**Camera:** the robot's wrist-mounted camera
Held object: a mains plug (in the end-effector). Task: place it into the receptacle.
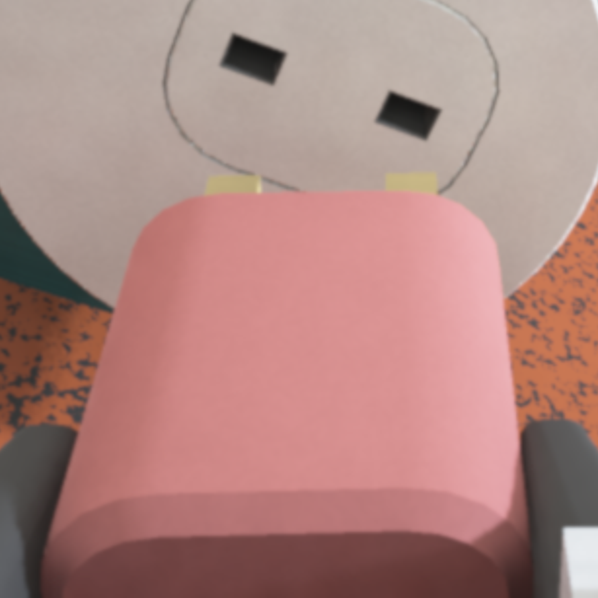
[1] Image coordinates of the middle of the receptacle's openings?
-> [331, 88]
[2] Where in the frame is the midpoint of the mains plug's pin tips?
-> [323, 185]
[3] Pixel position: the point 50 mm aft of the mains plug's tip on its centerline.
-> [297, 504]
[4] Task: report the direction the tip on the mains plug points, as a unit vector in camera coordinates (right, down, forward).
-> [-0.04, -0.46, 0.89]
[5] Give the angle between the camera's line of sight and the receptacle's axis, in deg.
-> 29°
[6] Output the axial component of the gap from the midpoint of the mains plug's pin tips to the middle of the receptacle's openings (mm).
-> 13.1 mm
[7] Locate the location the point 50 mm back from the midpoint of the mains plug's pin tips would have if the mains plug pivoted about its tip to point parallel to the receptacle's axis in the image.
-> [286, 488]
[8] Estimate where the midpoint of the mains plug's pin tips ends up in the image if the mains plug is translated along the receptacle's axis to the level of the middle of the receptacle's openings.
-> [330, 132]
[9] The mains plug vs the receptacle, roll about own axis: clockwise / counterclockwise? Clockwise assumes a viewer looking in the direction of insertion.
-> Counterclockwise
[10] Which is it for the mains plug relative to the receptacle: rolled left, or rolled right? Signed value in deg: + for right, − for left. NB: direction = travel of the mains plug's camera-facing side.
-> -23
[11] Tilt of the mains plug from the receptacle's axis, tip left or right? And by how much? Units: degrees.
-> Left, 1°
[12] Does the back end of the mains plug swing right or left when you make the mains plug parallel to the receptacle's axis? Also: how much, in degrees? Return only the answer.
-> Left, 1°
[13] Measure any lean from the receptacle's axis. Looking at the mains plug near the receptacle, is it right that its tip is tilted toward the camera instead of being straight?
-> Yes
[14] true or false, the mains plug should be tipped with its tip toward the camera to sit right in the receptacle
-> false
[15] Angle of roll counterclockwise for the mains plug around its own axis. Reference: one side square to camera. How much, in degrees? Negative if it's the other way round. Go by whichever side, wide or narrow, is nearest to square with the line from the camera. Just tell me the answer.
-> +6
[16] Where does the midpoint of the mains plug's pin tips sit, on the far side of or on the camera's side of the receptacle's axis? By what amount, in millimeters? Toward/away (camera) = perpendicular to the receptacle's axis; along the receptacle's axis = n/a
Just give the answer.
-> Far side, 6.7 mm
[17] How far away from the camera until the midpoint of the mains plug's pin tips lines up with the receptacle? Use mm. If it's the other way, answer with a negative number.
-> -6.7
